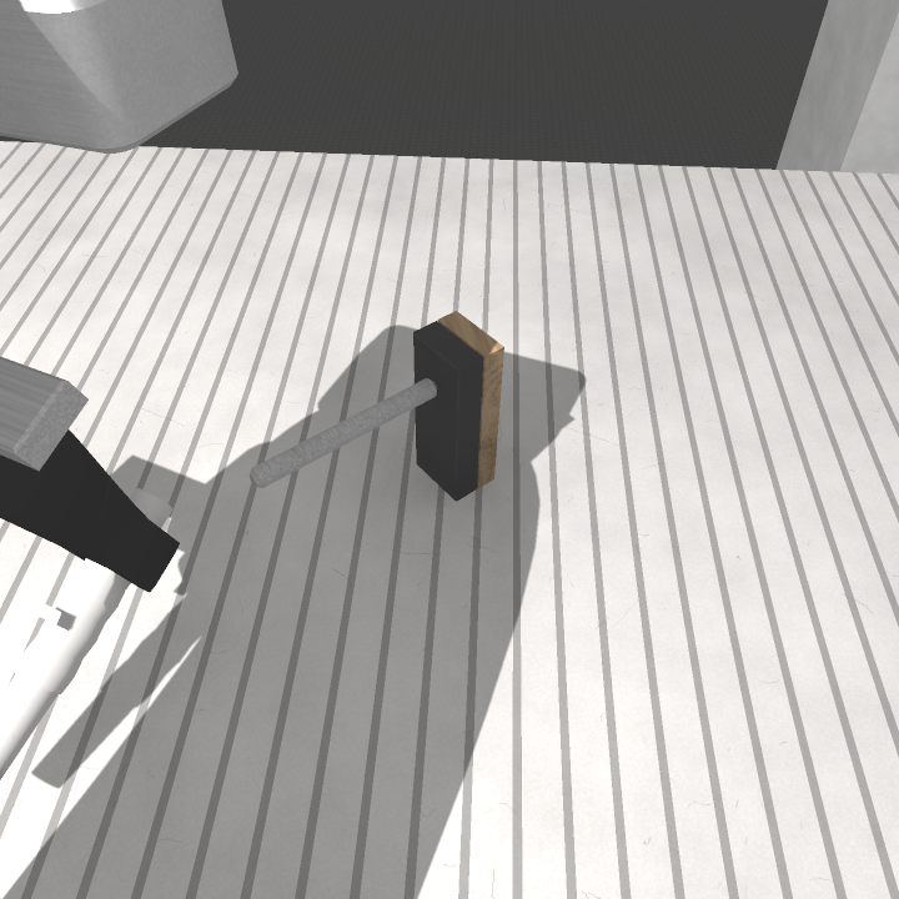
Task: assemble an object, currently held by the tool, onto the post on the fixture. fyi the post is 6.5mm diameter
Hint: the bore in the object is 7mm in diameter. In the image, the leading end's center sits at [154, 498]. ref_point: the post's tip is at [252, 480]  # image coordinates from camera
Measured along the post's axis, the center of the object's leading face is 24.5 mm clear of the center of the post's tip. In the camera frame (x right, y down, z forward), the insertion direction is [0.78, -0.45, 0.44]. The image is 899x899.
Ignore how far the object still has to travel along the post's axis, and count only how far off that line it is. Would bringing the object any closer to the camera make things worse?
No

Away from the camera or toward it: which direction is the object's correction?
Toward the camera.

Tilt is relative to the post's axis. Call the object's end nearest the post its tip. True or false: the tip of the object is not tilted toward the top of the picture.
False

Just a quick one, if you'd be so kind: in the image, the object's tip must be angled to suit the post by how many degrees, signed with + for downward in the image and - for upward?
+31°

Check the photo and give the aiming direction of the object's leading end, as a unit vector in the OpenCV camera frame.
[0.42, -0.84, 0.35]

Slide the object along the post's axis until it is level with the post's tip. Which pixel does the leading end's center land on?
[234, 458]

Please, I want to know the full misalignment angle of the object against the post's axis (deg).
31
